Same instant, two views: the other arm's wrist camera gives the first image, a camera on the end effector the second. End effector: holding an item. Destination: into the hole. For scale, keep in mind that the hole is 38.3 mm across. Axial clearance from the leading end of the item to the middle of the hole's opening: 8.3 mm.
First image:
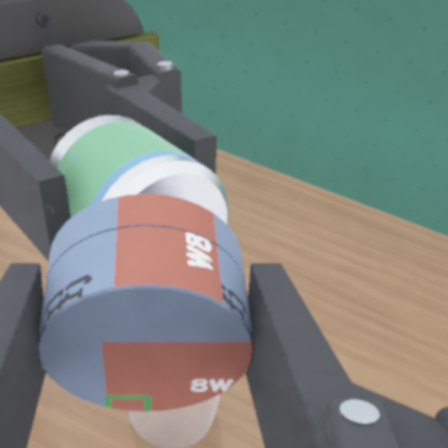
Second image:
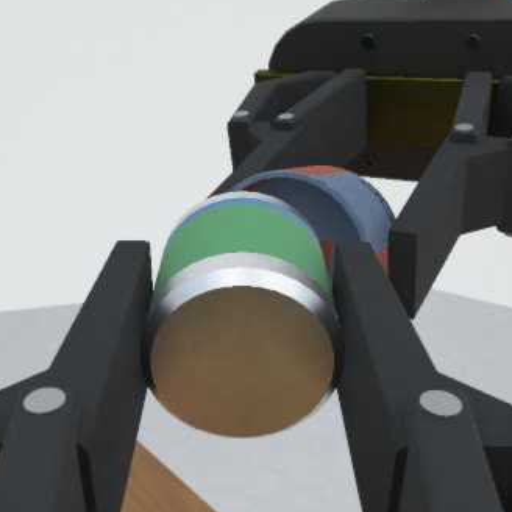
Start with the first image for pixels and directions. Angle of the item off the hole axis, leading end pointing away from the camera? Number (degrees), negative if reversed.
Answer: -14
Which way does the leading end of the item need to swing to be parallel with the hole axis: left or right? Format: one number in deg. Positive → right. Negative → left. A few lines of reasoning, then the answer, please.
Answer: Leading end at [171, 237]
30 mm back along its center line: [114, 188]
If it were straight, that would be at [167, 155]
The difference has a component of 54.3 px left
At about 3.88 px/mm, that's 54.3 / 3.88 = 14.0 mm
Its back end leans asin(14.0 / 30) = 28° that way, so its leading end points right
=> -28
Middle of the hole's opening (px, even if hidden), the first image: [145, 267]
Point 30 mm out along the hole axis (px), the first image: [145, 179]
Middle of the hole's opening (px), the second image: [282, 264]
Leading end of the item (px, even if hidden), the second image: [242, 263]
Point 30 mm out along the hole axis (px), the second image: [215, 292]
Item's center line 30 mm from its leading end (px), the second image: [242, 338]
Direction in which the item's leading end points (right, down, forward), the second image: [0.01, -0.47, 0.88]
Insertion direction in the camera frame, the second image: [0.47, -0.20, 0.86]
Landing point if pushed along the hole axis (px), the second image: [259, 257]
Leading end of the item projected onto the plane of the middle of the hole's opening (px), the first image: [172, 264]
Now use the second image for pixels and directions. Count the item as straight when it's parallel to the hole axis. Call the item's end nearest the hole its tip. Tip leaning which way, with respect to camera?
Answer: Away from the camera.
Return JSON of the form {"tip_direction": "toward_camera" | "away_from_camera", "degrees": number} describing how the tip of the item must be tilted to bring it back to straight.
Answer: {"tip_direction": "toward_camera", "degrees": 19}
